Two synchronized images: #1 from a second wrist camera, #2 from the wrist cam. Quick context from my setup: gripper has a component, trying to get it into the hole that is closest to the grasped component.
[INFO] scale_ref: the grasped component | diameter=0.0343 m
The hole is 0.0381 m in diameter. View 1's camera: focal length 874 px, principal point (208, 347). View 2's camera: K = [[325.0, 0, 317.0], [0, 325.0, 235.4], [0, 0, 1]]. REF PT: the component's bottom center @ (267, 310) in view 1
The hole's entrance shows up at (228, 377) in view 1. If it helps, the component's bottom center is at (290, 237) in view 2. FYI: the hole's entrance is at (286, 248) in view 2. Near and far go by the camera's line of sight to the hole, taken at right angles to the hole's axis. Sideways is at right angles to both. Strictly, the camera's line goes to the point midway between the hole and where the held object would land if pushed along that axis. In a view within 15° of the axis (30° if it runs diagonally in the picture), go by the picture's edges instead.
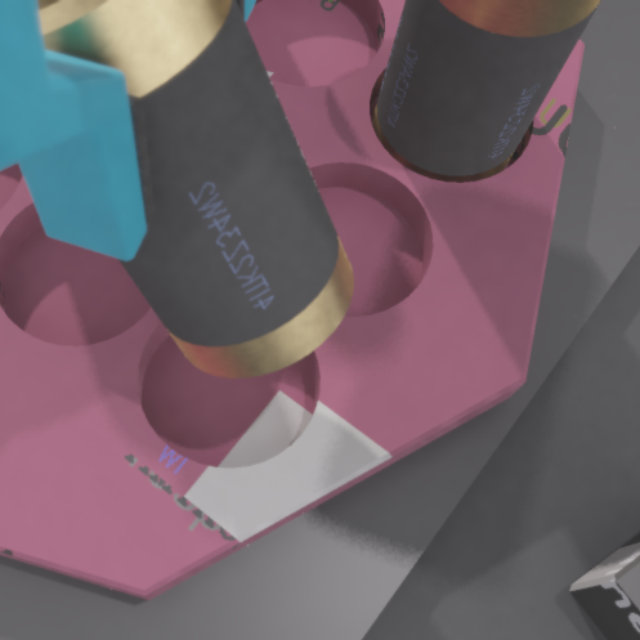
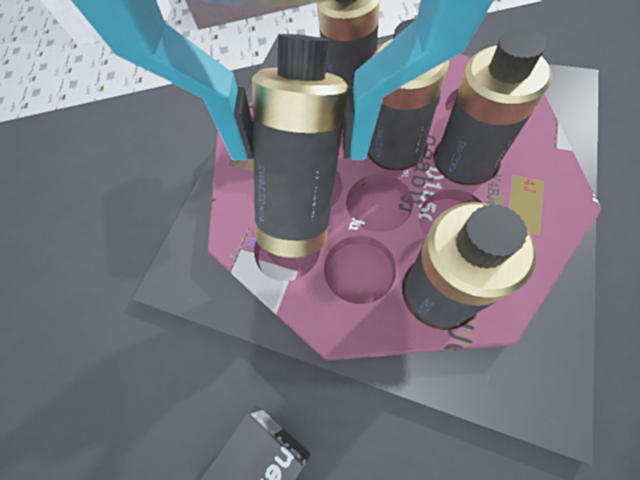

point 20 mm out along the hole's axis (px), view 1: (230, 344)
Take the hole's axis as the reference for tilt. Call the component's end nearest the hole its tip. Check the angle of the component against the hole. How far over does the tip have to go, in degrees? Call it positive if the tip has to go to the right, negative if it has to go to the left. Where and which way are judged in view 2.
+23.2°
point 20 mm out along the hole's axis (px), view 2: (279, 233)
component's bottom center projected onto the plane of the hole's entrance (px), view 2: (299, 255)
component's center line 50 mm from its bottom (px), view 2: (297, 135)
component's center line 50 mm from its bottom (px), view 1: (142, 86)
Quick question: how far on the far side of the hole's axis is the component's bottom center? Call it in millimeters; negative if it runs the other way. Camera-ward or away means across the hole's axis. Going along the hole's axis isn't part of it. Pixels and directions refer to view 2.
-7.3
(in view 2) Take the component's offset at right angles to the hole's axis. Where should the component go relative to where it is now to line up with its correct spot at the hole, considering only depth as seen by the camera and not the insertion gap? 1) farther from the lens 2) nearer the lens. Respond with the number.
1
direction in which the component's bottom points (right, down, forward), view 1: [0.41, 0.62, 0.67]
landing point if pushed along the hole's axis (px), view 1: (260, 355)
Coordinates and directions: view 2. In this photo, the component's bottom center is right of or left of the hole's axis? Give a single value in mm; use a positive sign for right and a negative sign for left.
+4.3
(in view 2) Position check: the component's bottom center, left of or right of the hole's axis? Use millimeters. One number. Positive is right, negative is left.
+4.3
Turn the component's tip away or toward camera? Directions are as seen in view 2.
away
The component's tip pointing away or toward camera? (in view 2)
toward
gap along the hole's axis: 24.3 mm
